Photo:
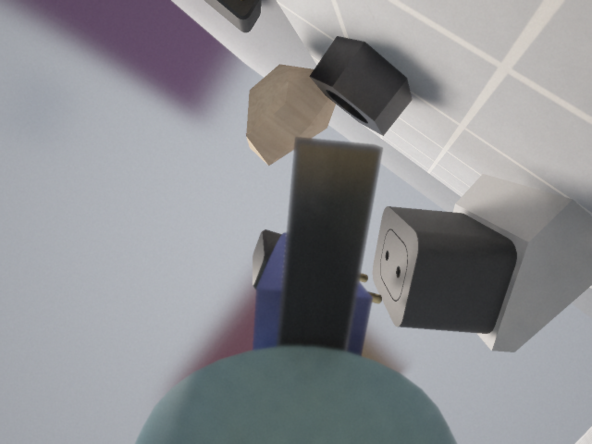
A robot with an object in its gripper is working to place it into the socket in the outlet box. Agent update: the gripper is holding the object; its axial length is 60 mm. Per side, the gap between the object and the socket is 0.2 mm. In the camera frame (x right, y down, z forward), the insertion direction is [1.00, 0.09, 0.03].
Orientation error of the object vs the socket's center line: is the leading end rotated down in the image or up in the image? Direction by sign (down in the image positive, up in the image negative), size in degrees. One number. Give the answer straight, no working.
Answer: +10
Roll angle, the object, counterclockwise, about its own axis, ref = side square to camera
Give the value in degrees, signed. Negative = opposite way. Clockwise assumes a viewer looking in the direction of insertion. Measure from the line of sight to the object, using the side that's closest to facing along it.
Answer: -25
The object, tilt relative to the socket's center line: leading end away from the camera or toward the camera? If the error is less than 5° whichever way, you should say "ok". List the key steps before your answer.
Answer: If it were straight, the object would be seen about 74° from end-on
It's seen about 60° from end-on
Its back end leans 74 - 60 = 14° toward the camera, so its leading end points away from the camera
Answer: away
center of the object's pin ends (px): [372, 288]
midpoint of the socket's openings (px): [392, 263]
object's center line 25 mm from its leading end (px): [327, 275]
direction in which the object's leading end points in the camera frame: [0.93, 0.29, 0.24]
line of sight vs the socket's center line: 71°
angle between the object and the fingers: 82°
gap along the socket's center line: 8.8 mm
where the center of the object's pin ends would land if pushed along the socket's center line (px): [390, 290]
